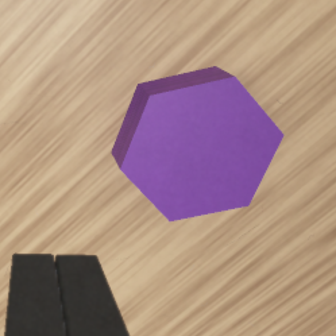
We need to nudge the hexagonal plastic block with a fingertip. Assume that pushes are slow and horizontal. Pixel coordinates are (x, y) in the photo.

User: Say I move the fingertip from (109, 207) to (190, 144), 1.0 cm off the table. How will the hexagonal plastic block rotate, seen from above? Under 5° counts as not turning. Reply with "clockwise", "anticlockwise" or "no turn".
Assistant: no turn
